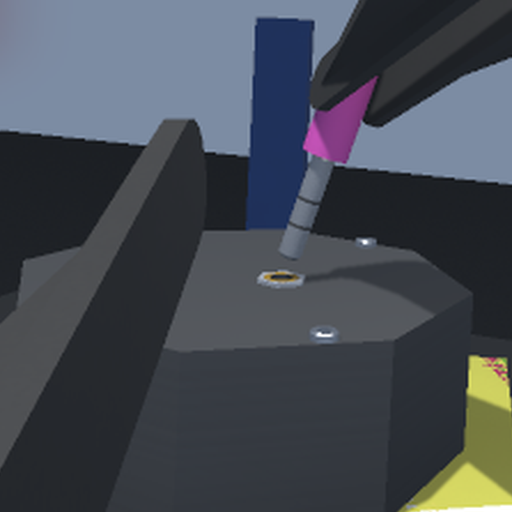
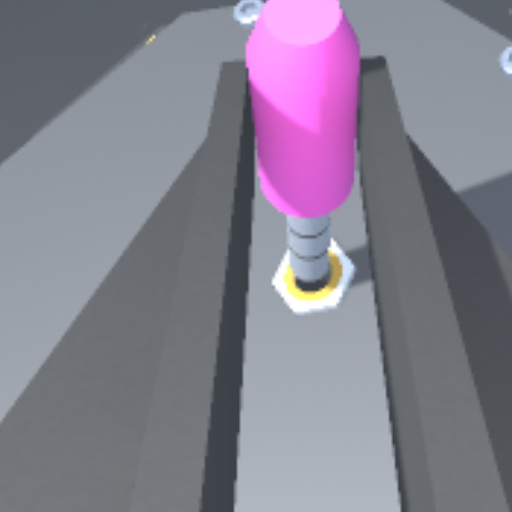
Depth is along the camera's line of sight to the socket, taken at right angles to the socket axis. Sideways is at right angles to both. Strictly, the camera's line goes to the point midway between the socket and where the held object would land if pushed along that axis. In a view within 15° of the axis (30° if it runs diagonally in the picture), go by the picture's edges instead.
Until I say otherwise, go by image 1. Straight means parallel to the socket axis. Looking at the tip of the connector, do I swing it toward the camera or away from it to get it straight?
Toward
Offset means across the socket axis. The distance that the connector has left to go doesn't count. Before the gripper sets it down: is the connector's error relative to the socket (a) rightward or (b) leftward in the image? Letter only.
a
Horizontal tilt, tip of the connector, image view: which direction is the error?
Left
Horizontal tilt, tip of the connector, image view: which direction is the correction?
Right
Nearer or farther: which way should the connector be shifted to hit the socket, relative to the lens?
Farther
